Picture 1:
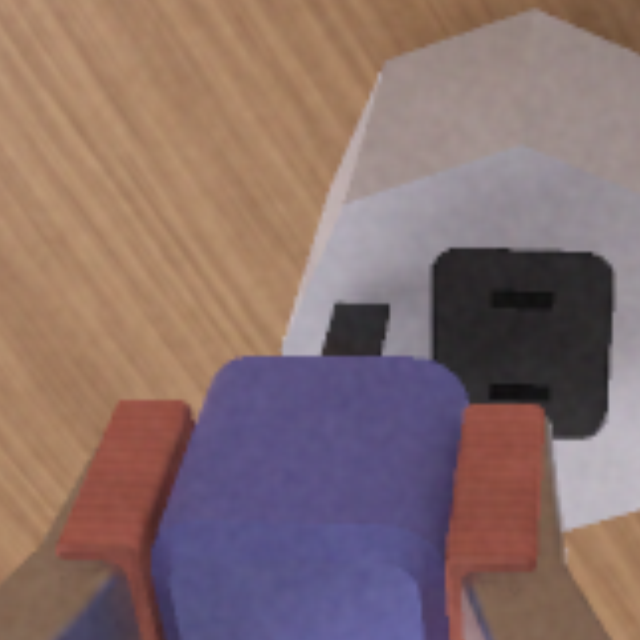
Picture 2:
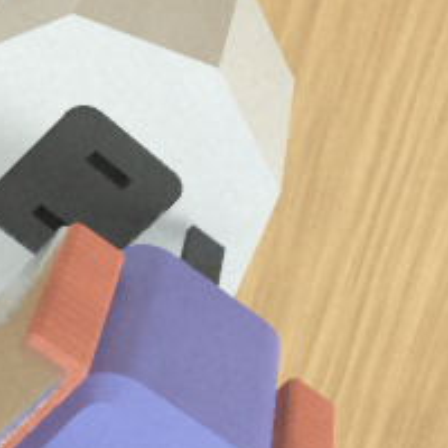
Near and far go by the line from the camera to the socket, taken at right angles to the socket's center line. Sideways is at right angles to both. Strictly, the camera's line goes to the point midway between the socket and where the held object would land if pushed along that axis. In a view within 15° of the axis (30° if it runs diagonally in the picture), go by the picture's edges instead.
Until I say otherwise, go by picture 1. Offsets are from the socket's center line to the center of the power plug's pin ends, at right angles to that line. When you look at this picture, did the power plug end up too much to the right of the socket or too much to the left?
left
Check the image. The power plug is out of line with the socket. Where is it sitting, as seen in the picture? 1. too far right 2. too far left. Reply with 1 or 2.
2
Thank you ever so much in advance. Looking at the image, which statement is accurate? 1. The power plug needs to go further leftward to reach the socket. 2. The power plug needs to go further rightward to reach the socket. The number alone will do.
2
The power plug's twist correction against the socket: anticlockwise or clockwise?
The twist correction is clockwise.
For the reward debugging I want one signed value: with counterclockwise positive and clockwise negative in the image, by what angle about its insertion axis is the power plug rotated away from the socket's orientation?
2.7°
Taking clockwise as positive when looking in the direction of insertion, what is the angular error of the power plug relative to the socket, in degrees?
-2.7°
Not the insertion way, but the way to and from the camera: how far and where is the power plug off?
3.9 mm too far from the camera
